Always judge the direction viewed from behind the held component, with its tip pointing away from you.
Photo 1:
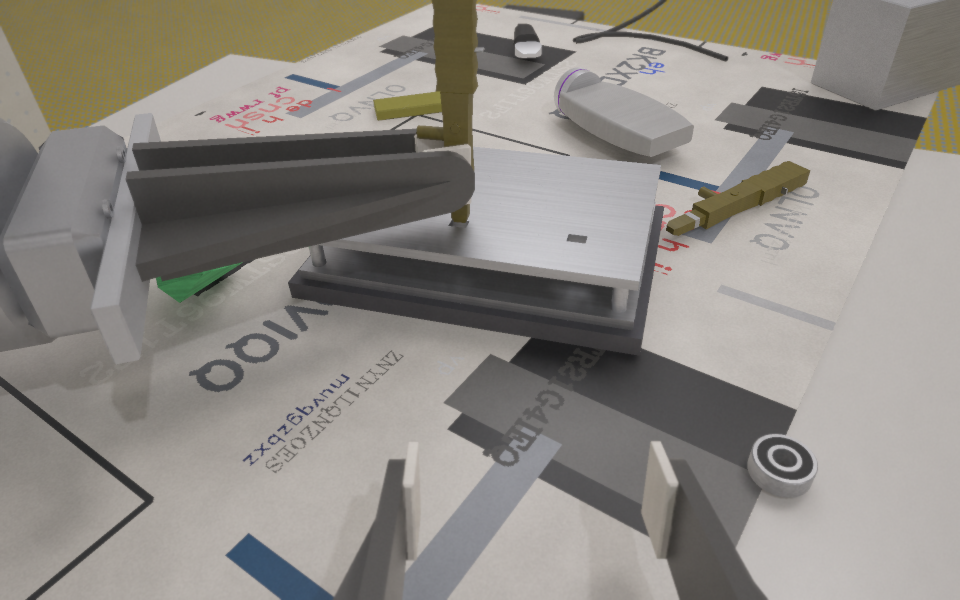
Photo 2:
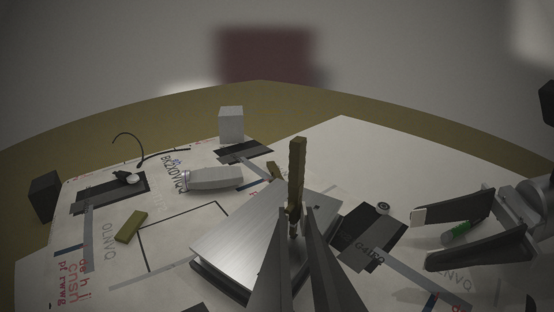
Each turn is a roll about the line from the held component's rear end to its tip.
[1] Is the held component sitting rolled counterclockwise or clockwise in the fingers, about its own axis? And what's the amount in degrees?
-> Clockwise, 28°
